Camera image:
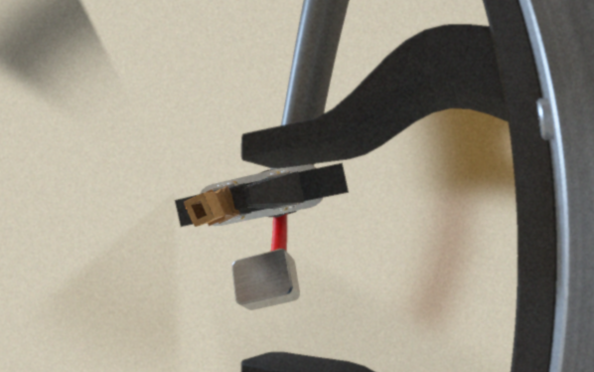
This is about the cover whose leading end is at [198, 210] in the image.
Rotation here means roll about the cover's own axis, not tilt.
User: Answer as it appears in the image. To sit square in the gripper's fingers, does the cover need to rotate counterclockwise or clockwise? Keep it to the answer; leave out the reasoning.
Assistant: Clockwise
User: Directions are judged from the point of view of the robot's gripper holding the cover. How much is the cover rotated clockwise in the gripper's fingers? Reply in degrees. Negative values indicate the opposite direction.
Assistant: 12.1
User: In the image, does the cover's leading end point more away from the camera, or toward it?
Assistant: Toward
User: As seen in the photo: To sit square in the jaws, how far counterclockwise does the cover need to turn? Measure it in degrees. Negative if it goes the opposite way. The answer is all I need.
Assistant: -12.1
